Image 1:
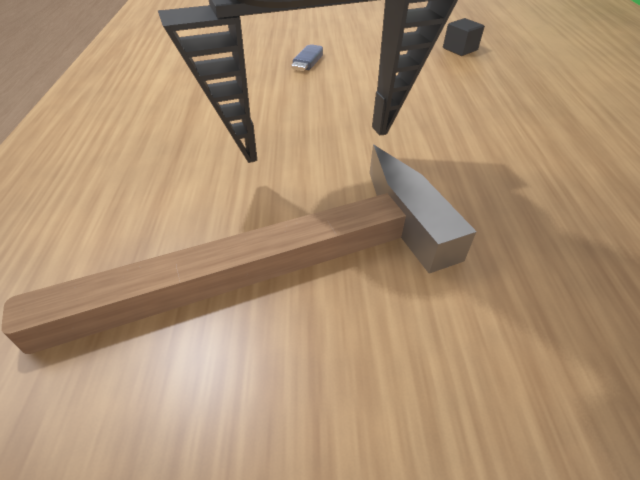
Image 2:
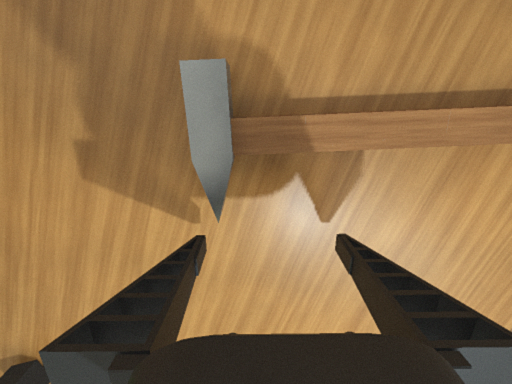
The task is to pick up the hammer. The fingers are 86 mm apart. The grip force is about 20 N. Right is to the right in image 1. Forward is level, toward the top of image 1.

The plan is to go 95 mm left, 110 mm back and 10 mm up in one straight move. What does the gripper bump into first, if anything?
Nothing
